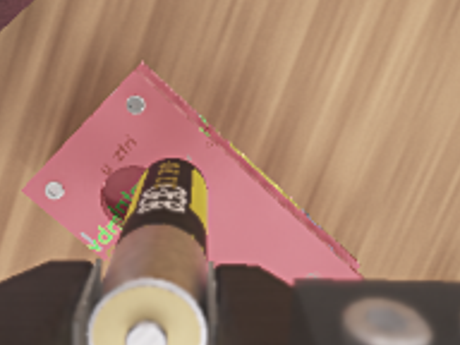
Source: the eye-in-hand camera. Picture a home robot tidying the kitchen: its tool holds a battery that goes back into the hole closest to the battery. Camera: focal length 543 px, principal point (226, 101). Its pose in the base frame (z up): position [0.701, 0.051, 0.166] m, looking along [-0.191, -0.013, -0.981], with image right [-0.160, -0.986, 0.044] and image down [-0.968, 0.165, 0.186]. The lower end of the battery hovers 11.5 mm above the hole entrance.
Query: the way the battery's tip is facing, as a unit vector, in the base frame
[0.00, -0.01, -1.00]
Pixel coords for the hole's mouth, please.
(134, 198)
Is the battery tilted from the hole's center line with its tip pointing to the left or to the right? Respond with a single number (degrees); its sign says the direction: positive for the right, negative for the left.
0
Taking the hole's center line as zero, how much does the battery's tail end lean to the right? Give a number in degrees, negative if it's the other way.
0
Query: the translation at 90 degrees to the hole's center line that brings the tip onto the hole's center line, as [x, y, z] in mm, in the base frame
[-4.4, 10.4, 0.0]
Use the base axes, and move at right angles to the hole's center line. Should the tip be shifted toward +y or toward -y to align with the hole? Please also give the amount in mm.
+y, 10.4 mm
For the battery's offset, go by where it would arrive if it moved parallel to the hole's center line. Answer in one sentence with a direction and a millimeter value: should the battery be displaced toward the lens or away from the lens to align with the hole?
It should be displaced 8.3 mm away from the lens.
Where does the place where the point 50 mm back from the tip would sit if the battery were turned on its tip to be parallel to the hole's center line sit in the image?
(149, 337)
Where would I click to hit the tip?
(172, 190)
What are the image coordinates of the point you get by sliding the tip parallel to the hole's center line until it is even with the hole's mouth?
(175, 172)
